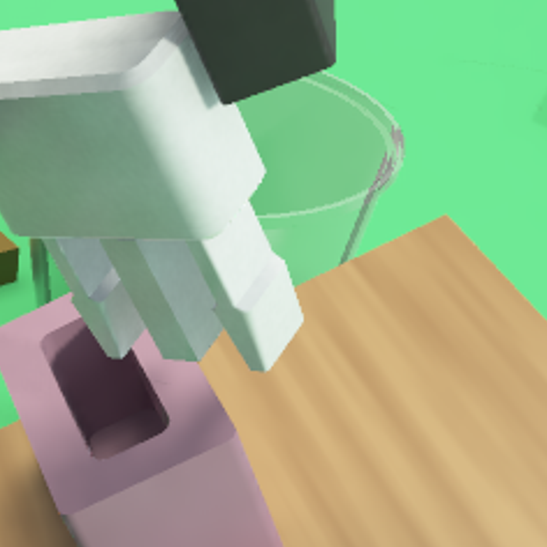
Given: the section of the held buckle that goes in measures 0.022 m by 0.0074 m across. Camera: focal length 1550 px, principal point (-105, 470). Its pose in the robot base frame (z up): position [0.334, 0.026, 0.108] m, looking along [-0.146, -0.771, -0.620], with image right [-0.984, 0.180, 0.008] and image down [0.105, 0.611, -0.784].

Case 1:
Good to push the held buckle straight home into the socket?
No. Tilt the held buckle's rear end 4° right and 5° to the near side, pivoting on its tip. Turn it 39° clockwise, as seen from its rear end. Shift the held buckle 0.0110 m left and 0.0091 m to the far side. Then push it straight in.
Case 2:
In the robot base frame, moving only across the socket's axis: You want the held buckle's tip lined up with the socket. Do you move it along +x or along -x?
+x
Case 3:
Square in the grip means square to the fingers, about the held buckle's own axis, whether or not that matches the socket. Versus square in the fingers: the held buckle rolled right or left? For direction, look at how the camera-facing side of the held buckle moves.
Left
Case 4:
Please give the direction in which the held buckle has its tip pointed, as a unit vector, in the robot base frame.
[-0.49, 0.09, -0.87]
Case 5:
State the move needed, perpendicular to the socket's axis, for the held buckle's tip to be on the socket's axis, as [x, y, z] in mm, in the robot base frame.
[9.4, -9.7, -4.5]
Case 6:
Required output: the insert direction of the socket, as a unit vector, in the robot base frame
[-0.43, 0.00, -0.90]
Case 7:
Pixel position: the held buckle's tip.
(202, 338)
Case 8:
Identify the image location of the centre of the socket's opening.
(101, 380)
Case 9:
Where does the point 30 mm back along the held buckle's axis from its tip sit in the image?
(72, 88)
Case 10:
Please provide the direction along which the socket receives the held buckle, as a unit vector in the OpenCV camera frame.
[0.41, 0.66, 0.62]
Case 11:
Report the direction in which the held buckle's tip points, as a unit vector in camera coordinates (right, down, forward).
[0.49, 0.69, 0.54]
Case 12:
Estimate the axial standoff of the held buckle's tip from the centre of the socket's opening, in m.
0.0072 m
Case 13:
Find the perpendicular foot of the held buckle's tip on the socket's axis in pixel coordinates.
(78, 332)
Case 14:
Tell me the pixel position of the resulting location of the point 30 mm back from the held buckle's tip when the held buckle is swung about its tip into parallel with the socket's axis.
(101, 88)
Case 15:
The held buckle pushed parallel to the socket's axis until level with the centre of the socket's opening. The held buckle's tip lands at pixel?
(222, 389)
